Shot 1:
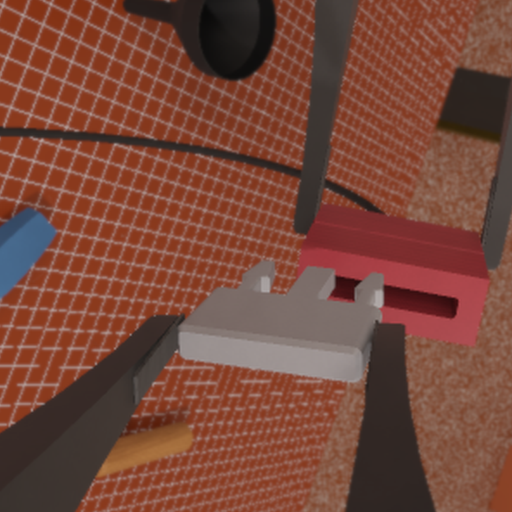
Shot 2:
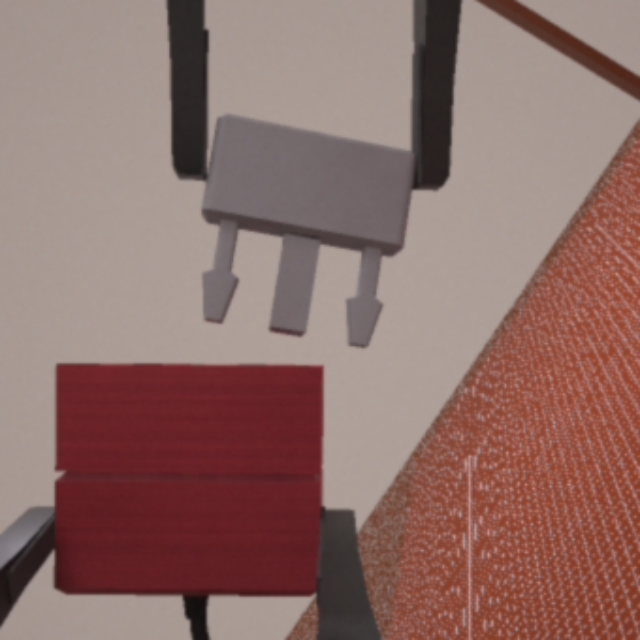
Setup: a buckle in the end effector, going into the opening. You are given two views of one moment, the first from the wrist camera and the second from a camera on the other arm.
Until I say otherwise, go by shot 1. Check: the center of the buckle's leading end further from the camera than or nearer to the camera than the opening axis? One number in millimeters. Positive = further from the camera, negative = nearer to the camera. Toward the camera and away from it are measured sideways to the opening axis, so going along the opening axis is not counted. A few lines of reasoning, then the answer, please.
Shot 1: leading end at [321, 275], opening at [389, 296]
Shot 2: leading end at [286, 333], opening at [197, 364]
Let g be the gap along the axis, d the offset away from shot 1's camera, and s the offset to the right in shot 1
s ≈ -16.6 mm
In shot 1 it looks -2.9 mm out along the axis: 0.38 g + 0.92 d + 0.11 s = -2.9
In shot 2 it looks 5.6 mm out along the axis: 1.0 g + 0.01 d = 5.6
Solving: g = 5.6 mm, d = -3.5 mm
=> -3.5

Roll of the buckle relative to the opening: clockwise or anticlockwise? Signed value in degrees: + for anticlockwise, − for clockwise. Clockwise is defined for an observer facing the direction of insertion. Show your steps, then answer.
Across its leading end, its midline runs from [261, 268] to [383, 282]
Matched to the opening, that would run from [262, 260] to [382, 290]
So it's rolled about 8° anticlockwise
=> 8

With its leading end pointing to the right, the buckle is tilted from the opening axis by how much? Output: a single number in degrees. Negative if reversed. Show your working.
Leading end at [321, 275]
30 mm back along its center line: [277, 339]
If it were straight, that would be at [300, 330]
The difference has a component of 21.4 px to the left
At about 5.2 px/mm, that's 21.4 / 5.2 = 4.1 mm
Its rear end leans asin(4.1 / 30) = 8° that way, so its leading end points to the right
=> 8

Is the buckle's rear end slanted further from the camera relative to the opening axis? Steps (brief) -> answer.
Leading end at [321, 275]
30 mm back along its center line: [277, 339]
If it were straight, that would be at [300, 330]
The difference has a component of 15.2 px further from the camera
At about 4.75 px/mm, that's 15.2 / 4.75 = 3.2 mm
Its rear end leans asin(3.2 / 30) = 6° that way, so its leading end points nearer to the camera
=> yes

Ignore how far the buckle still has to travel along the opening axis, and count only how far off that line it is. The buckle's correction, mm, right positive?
16.6 mm

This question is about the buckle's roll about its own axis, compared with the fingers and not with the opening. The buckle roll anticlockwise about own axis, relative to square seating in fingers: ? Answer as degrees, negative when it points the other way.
-1
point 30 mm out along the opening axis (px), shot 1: [382, 353]
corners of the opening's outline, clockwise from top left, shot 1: [322, 272], [459, 298], [455, 319], [319, 294]
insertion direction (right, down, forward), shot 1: [0.02, -0.24, 0.97]
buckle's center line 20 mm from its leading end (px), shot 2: [304, 224]
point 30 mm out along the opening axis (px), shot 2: [199, 199]
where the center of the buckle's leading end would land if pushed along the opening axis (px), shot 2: [286, 365]
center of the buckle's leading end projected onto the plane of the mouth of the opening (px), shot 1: [325, 267]

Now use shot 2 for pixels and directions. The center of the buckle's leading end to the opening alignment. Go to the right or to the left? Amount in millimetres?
15.7 mm left
